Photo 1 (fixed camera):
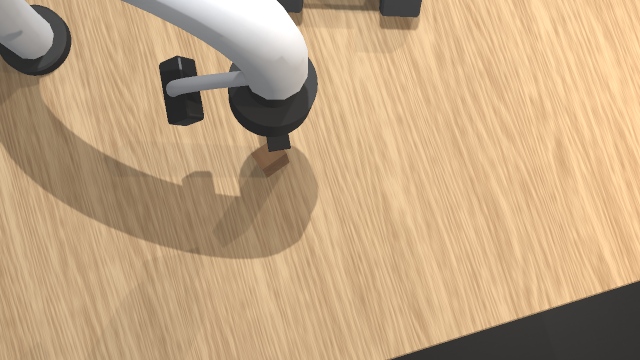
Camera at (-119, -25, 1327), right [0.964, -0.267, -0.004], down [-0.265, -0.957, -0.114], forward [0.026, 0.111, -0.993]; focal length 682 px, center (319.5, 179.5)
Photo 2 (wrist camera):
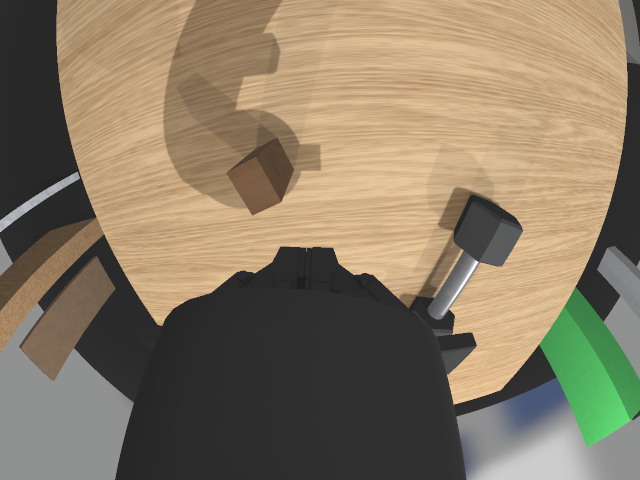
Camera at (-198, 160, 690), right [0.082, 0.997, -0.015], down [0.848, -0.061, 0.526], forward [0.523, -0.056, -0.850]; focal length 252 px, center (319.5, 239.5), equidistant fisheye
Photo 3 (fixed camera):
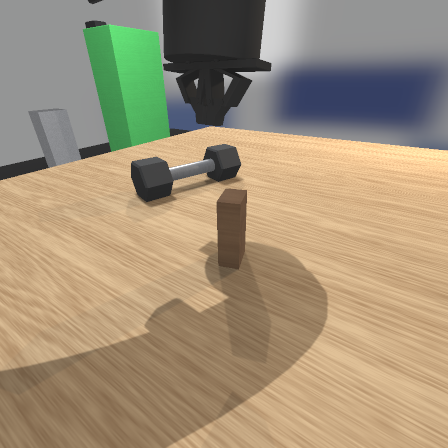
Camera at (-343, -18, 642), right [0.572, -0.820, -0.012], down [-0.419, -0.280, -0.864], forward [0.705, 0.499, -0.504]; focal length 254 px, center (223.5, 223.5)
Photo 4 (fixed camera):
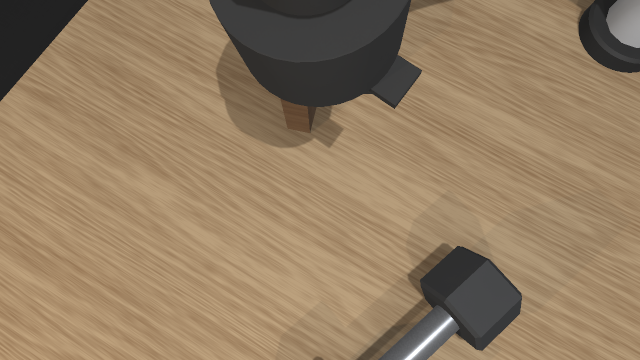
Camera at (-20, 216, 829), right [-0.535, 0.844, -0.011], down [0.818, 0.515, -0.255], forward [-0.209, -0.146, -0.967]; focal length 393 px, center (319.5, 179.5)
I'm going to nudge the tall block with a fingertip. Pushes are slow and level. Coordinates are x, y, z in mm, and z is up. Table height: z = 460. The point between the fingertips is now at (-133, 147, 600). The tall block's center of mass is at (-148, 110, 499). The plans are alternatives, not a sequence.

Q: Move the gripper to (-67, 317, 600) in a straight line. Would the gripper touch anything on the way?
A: No.

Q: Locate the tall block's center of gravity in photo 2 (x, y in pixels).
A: (266, 170)

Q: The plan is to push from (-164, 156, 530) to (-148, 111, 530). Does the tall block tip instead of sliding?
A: Yes

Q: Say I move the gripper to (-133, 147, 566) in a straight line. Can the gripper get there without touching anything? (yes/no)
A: yes

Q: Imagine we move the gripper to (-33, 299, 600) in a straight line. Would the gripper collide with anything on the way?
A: No
